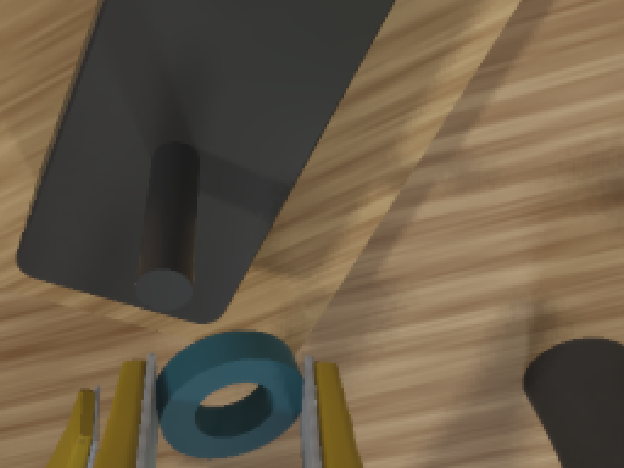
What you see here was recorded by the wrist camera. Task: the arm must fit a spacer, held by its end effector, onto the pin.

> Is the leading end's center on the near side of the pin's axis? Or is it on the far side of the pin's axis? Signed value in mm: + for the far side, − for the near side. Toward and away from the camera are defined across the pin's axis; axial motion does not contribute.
-12.8
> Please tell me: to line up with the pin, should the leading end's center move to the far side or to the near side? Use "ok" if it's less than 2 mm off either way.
far side
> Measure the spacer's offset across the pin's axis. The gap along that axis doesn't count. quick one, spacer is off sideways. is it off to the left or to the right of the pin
to the right
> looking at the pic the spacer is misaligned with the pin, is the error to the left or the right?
to the right
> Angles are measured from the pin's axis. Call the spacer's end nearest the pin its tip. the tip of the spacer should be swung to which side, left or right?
right
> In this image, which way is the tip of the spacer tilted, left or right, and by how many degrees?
Left, 15 degrees
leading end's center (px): (224,379)
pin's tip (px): (163,290)
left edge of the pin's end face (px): (135,288)
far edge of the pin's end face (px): (163,310)
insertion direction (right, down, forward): [0.00, -0.60, 0.80]
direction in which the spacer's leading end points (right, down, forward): [-0.25, -0.60, 0.76]
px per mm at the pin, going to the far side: 5.4
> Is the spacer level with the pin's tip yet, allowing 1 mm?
no
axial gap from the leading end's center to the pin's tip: 26.1 mm
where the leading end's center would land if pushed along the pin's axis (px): (227,220)
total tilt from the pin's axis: 15°
